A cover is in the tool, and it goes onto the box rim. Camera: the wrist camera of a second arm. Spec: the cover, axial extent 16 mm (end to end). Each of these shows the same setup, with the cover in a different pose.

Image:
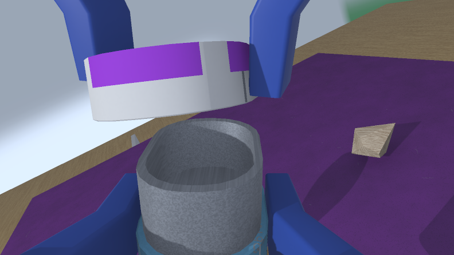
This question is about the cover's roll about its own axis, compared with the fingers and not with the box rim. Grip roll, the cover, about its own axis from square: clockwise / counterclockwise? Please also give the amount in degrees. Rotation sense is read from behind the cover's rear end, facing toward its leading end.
7° counterclockwise
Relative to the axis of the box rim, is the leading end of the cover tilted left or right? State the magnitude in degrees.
4° right
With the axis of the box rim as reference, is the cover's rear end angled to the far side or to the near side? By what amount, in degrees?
14° to the far side
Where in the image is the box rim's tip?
(203, 146)

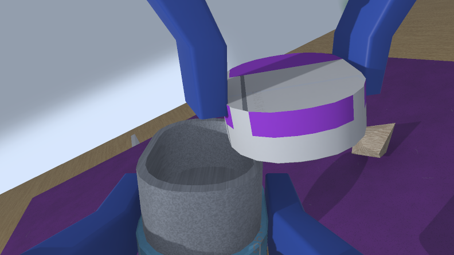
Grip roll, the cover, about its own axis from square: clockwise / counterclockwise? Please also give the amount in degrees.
22° clockwise
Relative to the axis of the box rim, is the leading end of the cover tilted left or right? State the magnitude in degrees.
9° right
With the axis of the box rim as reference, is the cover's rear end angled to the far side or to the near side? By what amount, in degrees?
4° to the near side
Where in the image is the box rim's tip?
(203, 146)

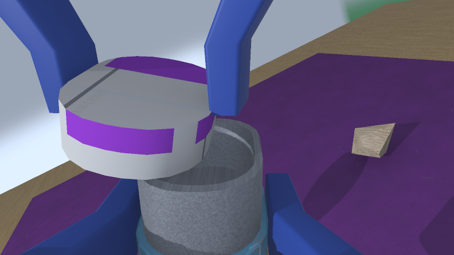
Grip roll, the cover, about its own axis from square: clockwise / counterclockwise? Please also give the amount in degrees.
8° counterclockwise
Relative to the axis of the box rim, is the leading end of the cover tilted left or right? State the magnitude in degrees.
8° left
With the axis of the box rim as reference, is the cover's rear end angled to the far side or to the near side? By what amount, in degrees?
8° to the near side
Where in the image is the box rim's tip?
(203, 146)

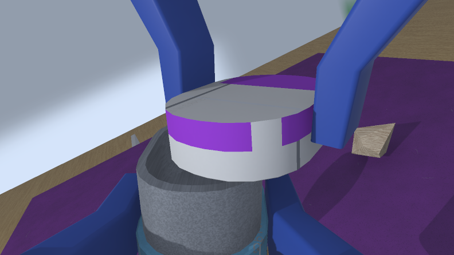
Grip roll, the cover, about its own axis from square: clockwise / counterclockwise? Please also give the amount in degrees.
0°
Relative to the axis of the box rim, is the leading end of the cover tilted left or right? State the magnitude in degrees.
3° right
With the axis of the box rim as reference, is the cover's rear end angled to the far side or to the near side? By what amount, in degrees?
3° to the far side
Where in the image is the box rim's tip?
(203, 146)

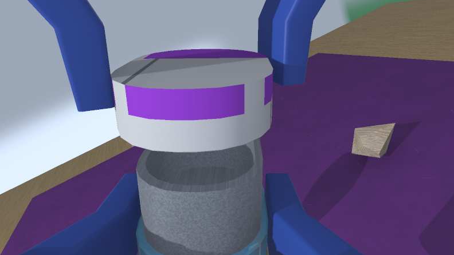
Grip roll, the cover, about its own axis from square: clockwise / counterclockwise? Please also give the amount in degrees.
24° clockwise
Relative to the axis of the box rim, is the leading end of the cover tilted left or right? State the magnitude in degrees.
0°
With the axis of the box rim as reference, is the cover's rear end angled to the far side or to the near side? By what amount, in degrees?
0°
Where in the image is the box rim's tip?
(203, 146)

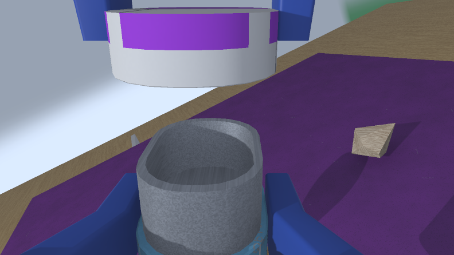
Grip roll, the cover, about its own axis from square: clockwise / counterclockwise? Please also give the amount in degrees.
0°
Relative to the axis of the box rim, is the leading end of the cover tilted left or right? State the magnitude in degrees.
0°
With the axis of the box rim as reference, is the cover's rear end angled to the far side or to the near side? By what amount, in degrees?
0°
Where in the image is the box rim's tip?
(203, 146)
